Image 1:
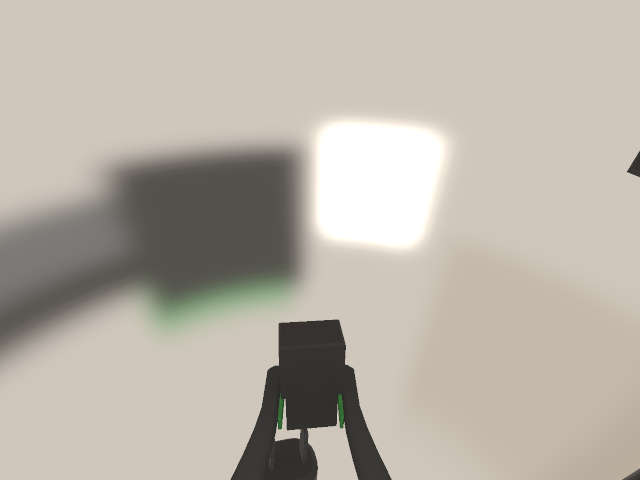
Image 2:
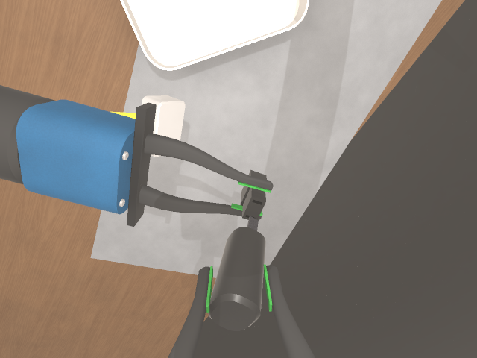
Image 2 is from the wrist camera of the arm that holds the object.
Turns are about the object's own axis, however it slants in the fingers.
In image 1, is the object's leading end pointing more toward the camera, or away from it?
toward

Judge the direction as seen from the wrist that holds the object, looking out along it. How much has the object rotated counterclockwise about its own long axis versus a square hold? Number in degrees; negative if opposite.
-30.1

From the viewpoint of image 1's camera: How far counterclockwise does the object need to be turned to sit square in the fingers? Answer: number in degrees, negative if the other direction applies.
-30.1
